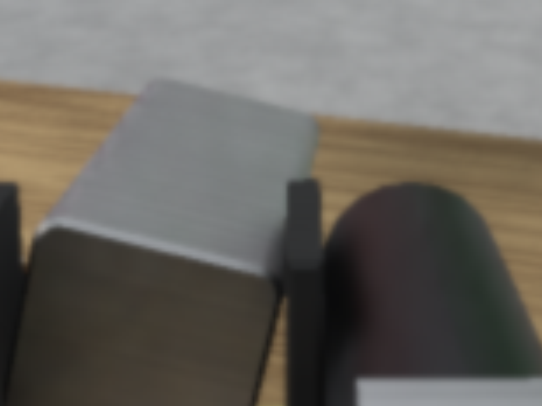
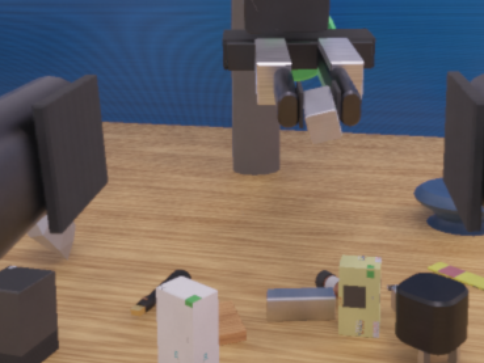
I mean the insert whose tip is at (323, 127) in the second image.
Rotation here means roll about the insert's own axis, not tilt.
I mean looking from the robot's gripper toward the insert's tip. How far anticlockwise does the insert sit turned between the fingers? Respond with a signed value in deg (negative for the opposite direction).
-14
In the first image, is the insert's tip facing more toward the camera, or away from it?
away
